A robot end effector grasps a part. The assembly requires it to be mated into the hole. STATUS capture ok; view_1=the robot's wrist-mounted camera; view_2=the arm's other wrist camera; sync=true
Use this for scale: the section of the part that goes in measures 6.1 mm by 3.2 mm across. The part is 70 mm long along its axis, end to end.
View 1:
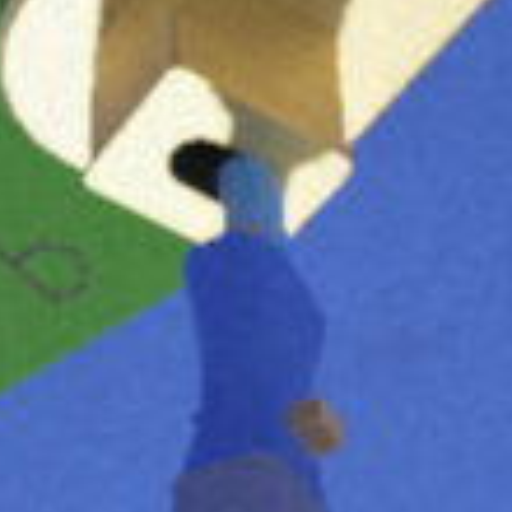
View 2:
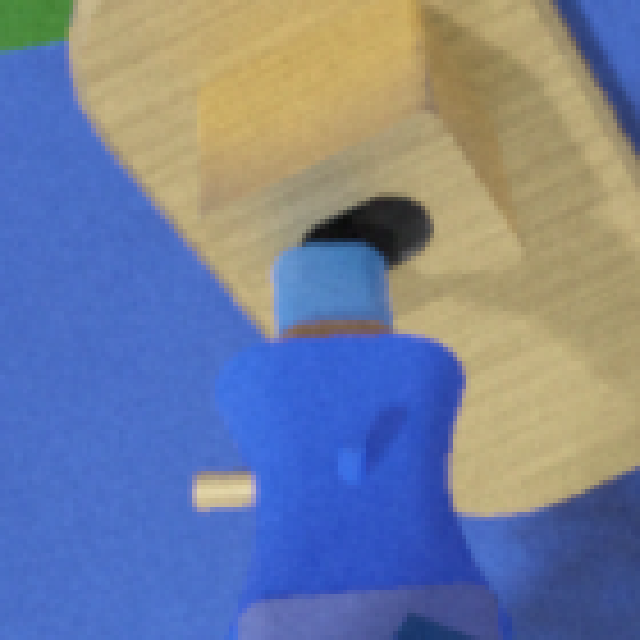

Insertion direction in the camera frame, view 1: [-0.06, -0.82, 0.58]
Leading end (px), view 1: (253, 188)
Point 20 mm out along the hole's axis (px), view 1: (225, 397)
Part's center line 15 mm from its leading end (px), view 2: (348, 449)
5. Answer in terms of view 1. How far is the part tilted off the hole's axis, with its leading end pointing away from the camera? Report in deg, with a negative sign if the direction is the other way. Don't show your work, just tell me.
0
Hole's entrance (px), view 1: (218, 173)
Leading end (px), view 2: (329, 267)
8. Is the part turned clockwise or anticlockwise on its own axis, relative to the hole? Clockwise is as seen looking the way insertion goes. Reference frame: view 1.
Clockwise
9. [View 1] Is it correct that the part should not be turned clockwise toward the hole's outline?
Yes
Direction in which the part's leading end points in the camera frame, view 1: [-0.03, -0.82, 0.57]
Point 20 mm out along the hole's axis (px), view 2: (398, 496)
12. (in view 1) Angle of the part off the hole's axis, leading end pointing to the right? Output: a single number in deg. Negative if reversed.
1
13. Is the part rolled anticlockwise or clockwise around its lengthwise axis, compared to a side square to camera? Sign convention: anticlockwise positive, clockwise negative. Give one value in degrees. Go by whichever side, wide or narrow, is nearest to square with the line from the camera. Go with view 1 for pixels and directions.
25
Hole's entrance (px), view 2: (366, 240)
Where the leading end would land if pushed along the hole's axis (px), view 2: (328, 265)
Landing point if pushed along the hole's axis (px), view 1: (253, 186)
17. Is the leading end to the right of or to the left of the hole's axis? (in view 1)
Right
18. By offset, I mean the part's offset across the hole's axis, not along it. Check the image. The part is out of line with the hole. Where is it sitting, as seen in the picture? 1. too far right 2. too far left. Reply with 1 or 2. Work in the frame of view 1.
1
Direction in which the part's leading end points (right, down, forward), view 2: [-0.23, -0.65, 0.72]
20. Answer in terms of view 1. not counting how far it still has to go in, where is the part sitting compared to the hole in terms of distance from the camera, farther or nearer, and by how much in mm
farther, 1.2 mm
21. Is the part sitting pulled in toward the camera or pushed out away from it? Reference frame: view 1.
Pushed out away from the camera, 1.2 mm.
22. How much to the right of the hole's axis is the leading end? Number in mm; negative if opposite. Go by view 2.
-2.2
